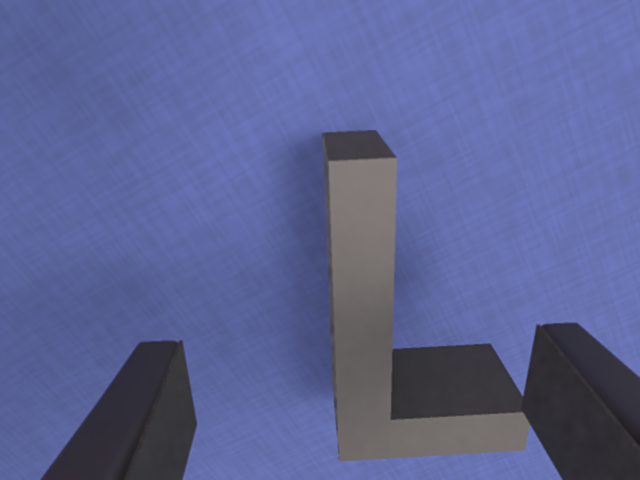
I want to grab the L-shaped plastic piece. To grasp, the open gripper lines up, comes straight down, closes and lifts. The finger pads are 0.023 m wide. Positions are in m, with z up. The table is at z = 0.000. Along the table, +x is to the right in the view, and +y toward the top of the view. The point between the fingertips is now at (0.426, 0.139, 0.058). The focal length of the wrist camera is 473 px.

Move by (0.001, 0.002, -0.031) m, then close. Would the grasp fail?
No

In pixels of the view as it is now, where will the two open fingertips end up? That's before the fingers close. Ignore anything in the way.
(217, 300) and (484, 289)

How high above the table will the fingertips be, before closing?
0.027 m

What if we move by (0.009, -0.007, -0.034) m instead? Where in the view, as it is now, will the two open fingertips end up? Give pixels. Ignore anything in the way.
(249, 321) and (504, 310)

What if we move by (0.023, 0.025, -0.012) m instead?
(294, 254) and (625, 241)

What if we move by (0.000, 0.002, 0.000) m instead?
(189, 376) and (529, 360)

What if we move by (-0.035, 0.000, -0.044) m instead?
(102, 288) and (350, 277)

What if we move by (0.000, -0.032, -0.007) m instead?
(208, 463) and (493, 448)

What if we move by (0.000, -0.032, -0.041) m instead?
(228, 377) and (456, 367)
